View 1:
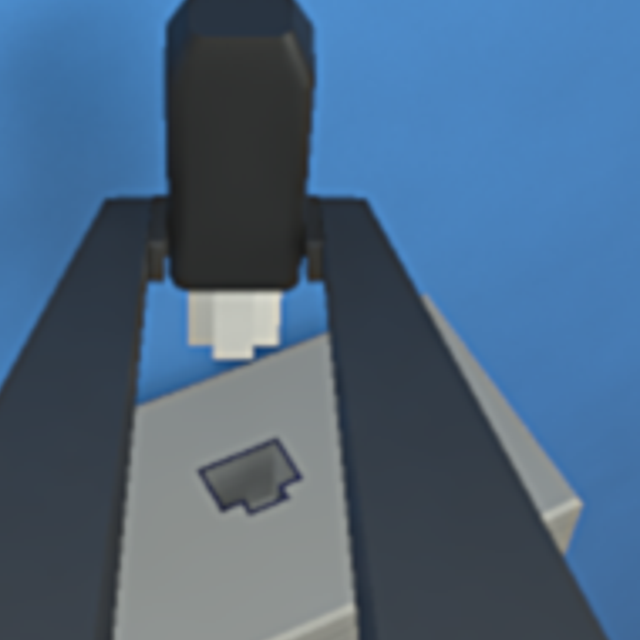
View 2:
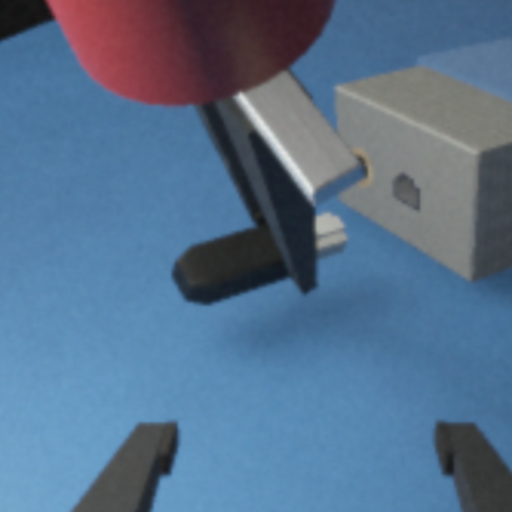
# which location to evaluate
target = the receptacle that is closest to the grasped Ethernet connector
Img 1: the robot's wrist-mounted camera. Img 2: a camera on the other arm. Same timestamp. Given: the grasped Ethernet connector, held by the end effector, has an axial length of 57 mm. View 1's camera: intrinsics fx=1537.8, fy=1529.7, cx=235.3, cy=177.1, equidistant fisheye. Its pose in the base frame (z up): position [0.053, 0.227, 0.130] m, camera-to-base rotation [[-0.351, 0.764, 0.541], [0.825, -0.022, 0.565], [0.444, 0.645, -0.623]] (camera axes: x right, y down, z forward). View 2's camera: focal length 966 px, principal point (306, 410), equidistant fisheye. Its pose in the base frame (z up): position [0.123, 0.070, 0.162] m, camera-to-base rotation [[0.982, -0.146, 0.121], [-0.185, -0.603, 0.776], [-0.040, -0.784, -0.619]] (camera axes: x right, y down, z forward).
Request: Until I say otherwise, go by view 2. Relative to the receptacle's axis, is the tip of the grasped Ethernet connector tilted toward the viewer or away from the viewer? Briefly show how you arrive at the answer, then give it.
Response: If it were straight, the grasped Ethernet connector would be seen about 60° from end-on
It's seen about 59° from end-on
Its tail end leans 60 - 59 = 1° toward the viewer, so its tip points away from the viewer
So: away
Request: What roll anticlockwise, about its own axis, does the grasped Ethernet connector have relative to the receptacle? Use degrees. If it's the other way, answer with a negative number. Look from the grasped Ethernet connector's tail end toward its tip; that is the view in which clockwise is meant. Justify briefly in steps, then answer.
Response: Across its tip, its midline runs from (327, 219) to (346, 245)
Matched to the receptacle, that would run from (326, 225) to (347, 239)
So it's rolled about 26° clockwise
So: -26
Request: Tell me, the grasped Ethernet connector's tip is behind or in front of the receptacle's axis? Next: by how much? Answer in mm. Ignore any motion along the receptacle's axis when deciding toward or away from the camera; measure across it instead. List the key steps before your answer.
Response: View 2: tip at (336, 232), receptacle at (407, 193)
View 1: tip at (233, 325), receptacle at (250, 474)
Let g be the gap along the axis, d the offset away from view 2's camera, and s the offset downward in view 2
s ≈ 4.8 mm
In view 2 it looks 25.4 mm out along the axis: 0.82 g + 0.57 d - 0.01 s = 25.4
In view 1 it looks -2.6 mm across the axis (right is positive): 0.5 d - 0.86 s = -2.6
Solving: g = 28.9 mm, d = 3.1 mm
So: behind, 3.1 mm
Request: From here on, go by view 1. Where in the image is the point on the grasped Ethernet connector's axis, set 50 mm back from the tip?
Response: (239, 53)
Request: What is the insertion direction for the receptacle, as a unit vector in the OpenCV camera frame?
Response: [0.00, 0.70, 0.72]
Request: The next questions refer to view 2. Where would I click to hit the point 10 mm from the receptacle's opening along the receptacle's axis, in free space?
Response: (383, 201)
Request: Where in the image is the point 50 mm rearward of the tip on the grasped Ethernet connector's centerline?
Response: (200, 275)
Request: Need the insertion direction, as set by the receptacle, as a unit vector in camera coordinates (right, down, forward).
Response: [0.83, -0.37, 0.41]
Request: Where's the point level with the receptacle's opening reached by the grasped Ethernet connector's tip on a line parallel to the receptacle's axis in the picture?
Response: (406, 208)
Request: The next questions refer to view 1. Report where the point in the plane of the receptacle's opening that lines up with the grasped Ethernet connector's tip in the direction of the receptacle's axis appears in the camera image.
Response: (232, 446)
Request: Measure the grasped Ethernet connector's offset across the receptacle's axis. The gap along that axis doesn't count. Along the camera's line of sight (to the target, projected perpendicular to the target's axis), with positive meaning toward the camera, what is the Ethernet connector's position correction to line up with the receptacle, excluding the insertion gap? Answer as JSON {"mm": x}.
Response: {"mm": 5.0}
